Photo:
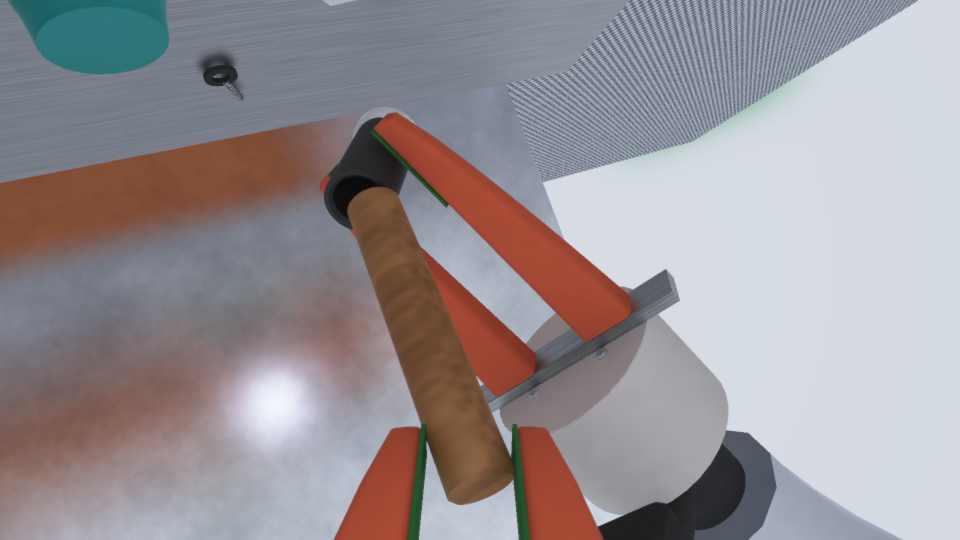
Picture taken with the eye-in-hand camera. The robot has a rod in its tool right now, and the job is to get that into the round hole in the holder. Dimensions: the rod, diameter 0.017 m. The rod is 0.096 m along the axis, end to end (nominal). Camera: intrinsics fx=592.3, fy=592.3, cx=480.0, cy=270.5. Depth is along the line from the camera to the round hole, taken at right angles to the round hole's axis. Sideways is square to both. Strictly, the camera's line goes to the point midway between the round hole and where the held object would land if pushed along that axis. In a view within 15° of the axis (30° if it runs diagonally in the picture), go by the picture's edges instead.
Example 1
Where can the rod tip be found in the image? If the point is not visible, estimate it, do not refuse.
(373, 205)

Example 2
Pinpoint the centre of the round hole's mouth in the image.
(358, 202)

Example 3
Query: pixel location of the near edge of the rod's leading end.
(381, 187)

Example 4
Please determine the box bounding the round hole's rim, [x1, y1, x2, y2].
[332, 178, 385, 224]

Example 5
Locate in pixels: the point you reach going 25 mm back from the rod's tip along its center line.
(395, 262)

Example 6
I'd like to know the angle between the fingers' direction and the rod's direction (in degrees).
35

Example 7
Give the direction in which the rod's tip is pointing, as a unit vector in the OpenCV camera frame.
[-0.37, -0.74, 0.57]

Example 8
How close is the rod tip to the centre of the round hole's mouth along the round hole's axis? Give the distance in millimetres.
3.9 mm

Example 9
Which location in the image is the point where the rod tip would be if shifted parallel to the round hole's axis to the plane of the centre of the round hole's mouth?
(375, 199)

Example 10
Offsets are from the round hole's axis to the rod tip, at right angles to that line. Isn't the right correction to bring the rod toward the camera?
No

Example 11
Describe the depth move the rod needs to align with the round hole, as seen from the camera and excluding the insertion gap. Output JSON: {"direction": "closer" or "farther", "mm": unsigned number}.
{"direction": "farther", "mm": 3.8}

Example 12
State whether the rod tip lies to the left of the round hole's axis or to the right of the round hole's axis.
Right

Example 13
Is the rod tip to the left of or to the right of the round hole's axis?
Right

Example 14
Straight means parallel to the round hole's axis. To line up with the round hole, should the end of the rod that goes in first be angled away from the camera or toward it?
away

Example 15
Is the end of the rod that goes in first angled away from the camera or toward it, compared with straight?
toward

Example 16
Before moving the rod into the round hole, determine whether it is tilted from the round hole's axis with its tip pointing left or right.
Left

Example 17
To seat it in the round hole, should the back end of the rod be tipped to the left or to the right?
left

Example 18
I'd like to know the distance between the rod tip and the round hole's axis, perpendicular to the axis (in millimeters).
6.0
